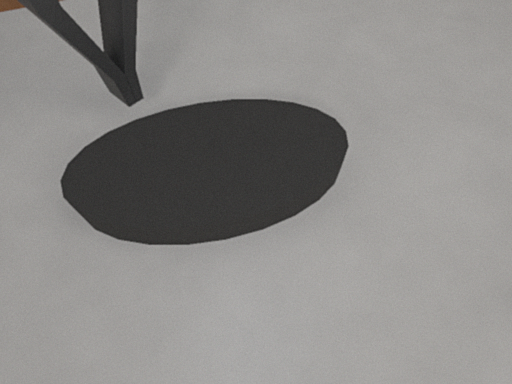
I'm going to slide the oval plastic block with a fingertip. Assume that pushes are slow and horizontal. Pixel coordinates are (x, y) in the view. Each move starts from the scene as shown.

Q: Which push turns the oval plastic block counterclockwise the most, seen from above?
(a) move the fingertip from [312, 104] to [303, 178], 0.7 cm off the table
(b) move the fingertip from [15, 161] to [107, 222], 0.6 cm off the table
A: (b)

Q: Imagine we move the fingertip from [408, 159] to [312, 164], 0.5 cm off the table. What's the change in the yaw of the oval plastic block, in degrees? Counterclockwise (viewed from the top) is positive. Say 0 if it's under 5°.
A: 0

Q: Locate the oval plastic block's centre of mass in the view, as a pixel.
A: [212, 165]

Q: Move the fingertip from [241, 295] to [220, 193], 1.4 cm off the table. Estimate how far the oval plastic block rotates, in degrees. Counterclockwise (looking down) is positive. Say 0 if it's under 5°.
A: 0

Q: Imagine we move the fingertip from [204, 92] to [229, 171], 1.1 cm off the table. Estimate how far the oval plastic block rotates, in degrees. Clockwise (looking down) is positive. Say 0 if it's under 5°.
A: 22

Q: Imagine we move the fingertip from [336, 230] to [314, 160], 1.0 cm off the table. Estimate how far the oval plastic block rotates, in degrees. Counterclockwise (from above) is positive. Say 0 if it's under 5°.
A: 20

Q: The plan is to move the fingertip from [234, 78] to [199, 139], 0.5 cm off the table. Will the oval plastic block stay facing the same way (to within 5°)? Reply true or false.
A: false

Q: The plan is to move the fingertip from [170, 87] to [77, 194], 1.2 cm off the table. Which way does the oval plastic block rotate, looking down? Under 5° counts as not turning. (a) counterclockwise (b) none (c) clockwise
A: a

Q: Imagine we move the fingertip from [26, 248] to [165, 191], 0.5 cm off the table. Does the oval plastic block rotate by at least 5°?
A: No.
